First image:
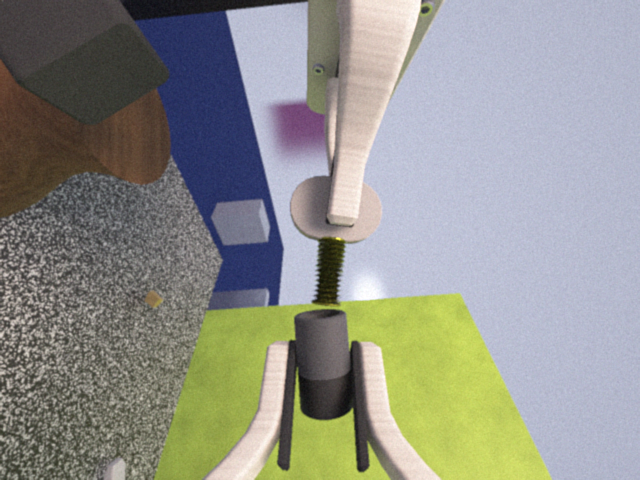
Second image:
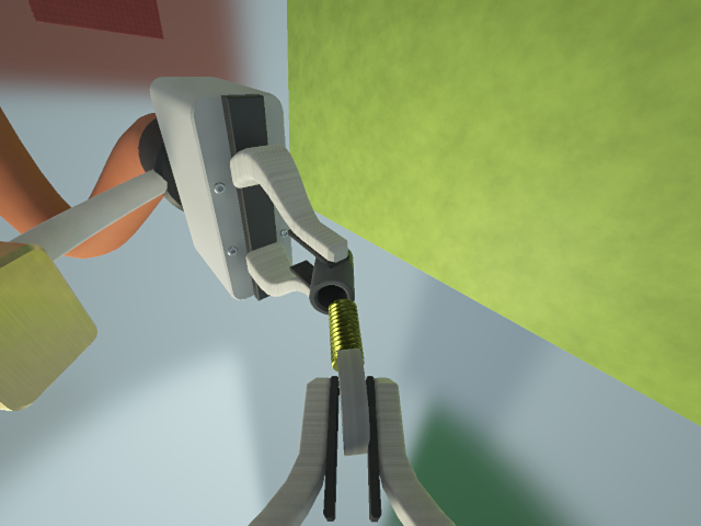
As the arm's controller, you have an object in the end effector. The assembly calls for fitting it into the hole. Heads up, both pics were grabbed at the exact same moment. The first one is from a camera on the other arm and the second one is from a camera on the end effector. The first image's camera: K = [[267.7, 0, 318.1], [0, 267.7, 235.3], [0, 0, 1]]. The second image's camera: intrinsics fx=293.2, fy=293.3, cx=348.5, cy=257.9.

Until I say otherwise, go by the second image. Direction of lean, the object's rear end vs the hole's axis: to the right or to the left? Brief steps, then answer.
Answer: Tip at (342, 307)
30 mm back along its center line: (351, 395)
If it were straight, that would be at (341, 384)
The difference has a component of 10.6 px to the right
At about 3.82 px/mm, that's 10.6 / 3.82 = 2.8 mm
Its rear end leans asin(2.8 / 30) = 5° that way, so its tip points to the left
Final answer: Right
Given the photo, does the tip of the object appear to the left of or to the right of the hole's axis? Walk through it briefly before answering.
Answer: Tip at (342, 307), hole at (331, 298)
Gap along the axis ≈ 1.9 mm
Pushed straight in, it lands at (342, 303)
Its miss has a component of 10.9 px to the right
Scale that way ≈ 2.88 px/mm
Offset = 10.9 / 2.88 = 3.8 mm
Final answer: Right
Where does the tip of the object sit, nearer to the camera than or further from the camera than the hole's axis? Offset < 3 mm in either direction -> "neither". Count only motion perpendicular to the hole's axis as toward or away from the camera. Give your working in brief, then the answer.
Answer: The second image: tip at (342, 307), hole at (331, 298)
The first image: tip at (326, 304), hole at (319, 313)
Let g be the gap along the axis, d the offset away from the second image's camera, and s the offset to the right in the second image
s ≈ 3.8 mm
In the second image it looks 2.8 mm out along the axis: 0.63 g + 0.78 d - 0.02 s = 2.8
In the first image it looks 2.6 mm out along the axis: 0.98 g + 0.19 s = 2.6
Solving: g = 1.9 mm, d = 2.1 mm
Final answer: neither
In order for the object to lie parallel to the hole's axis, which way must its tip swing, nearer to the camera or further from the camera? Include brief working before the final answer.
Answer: Tip at (342, 307)
30 mm back along its center line: (351, 395)
If it were straight, that would be at (341, 384)
The difference has a component of 13.1 px further from the camera
At about 2.4 px/mm, that's 13.1 / 2.4 = 5.5 mm
Its rear end leans asin(5.5 / 30) = 11° that way, so its tip points nearer to the camera
Final answer: Further
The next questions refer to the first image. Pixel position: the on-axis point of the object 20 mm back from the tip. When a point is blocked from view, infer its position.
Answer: (332, 243)
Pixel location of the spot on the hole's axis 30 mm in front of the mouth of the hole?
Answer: (312, 216)
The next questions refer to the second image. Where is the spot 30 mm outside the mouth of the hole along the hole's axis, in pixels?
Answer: (327, 372)
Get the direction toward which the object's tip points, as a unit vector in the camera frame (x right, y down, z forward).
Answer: [-0.09, -0.66, 0.74]
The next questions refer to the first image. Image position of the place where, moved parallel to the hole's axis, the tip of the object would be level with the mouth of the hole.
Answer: (326, 310)
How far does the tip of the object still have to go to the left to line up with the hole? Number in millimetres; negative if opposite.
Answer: 2.1
